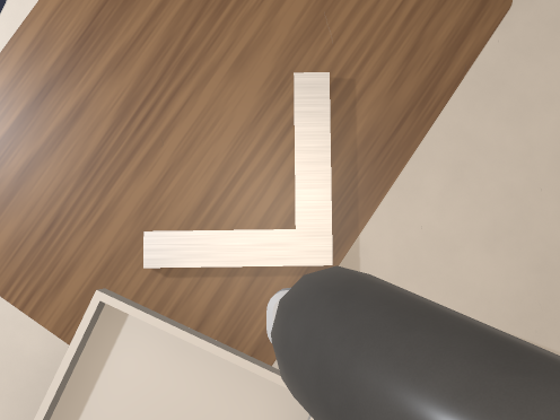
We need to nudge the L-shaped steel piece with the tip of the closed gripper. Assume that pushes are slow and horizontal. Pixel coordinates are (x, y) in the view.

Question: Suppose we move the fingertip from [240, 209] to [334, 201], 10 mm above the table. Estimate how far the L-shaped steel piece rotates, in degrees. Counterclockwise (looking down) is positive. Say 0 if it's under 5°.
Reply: 0
